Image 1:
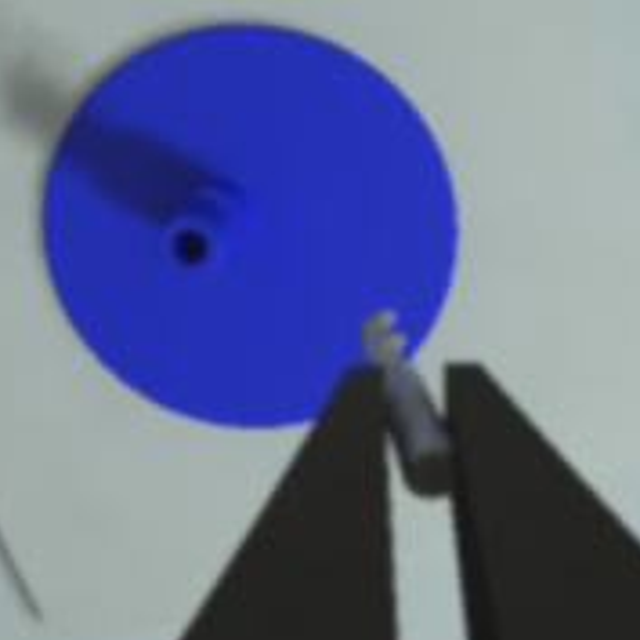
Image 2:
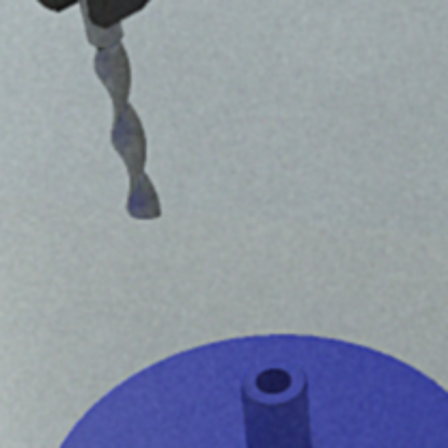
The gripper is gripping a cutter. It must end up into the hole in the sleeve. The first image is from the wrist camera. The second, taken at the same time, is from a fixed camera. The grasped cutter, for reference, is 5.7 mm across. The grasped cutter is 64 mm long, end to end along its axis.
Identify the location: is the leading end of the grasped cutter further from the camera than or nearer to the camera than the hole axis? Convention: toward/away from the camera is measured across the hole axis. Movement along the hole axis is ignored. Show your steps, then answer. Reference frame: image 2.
Image 2: leading end at [145, 214], hole at [273, 381]
Image 1: leading end at [377, 322], hole at [189, 247]
Let g be the gap along the axis, d the offset away from image 2's camera, and s the offset to the right in image 2
s ≈ -17.8 mm
In image 2 it looks 29.0 mm out along the axis: 0.71 g + 0.7 d + 0.03 s = 29.0
In image 1 it looks 28.1 mm across the axis (right is positive): 0.98 d - 0.21 s = 28.1
Solving: g = 17.1 mm, d = 24.9 mm
=> further
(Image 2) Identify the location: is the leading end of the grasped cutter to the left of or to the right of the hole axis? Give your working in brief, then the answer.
Leading end at [145, 214], hole at [273, 381]
Gap along the axis ≈ 16.9 mm
Pushed straight in, it lands at [155, 290]
Its miss has a component of 107.6 px to the left
Scale that way ≈ 6.04 px/mm
Offset = 107.6 / 6.04 = 17.8 mm
=> left
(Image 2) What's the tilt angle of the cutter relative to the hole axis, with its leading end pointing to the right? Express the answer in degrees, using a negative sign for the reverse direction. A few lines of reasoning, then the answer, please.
Leading end at [145, 214]
30 mm back along its center line: [112, 66]
If it were straight, that would be at [125, 67]
The difference has a component of 13.2 px to the left
At about 6.44 px/mm, that's 13.2 / 6.44 = 2.0 mm
Its tail end leans asin(2.0 / 30) = 4° that way, so its leading end points to the right
=> 4
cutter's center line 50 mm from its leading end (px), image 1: [416, 429]
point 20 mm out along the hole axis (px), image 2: [265, 288]
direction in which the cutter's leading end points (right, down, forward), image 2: [0.12, 0.80, 0.59]
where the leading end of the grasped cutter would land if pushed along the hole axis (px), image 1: [375, 295]
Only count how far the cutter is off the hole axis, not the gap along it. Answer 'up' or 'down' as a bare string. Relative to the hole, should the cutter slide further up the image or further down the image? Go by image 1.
up
